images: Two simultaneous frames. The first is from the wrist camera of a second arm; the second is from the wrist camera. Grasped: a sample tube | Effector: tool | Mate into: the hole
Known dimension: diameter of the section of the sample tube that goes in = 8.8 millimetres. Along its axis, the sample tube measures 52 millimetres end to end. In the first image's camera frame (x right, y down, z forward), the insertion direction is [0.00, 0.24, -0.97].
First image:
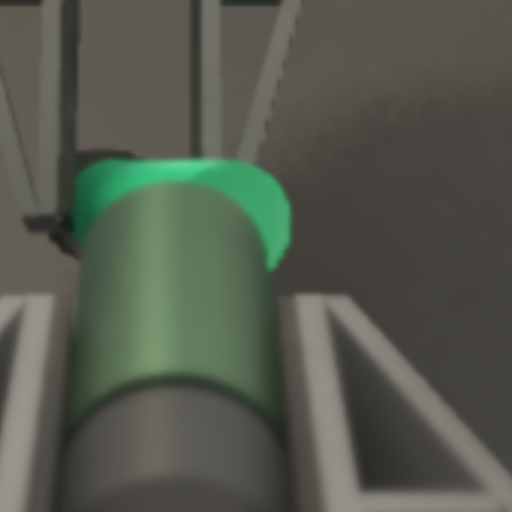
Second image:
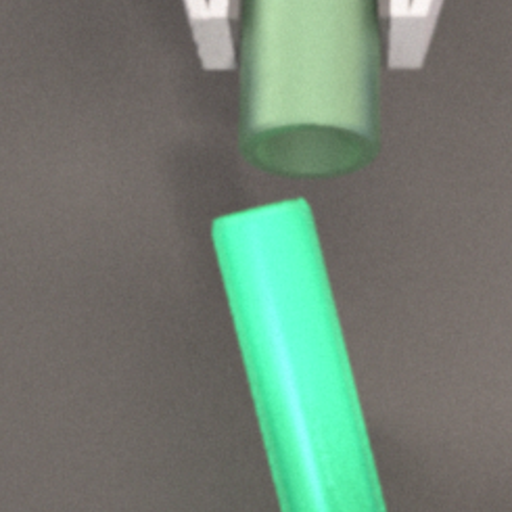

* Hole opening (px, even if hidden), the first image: (174, 264)
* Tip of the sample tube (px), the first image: (236, 224)
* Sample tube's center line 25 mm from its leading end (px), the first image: (156, 213)
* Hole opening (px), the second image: (308, 152)
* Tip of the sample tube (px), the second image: (258, 209)
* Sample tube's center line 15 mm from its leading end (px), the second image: (299, 374)
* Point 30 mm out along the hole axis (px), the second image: (304, 492)
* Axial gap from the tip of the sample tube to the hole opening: 6 mm
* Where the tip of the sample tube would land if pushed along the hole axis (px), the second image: (260, 152)
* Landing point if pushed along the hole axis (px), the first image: (238, 262)

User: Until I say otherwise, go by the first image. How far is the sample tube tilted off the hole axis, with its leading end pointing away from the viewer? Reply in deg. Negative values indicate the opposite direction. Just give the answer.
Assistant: -25

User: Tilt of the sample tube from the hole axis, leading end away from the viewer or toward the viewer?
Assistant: Toward

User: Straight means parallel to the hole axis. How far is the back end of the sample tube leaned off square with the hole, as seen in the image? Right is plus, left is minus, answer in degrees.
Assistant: -15°

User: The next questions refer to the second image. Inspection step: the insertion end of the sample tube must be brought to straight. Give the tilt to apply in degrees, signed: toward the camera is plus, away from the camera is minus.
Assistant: -24°

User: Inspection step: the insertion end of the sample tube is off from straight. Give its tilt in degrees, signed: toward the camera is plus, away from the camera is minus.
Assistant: 24°
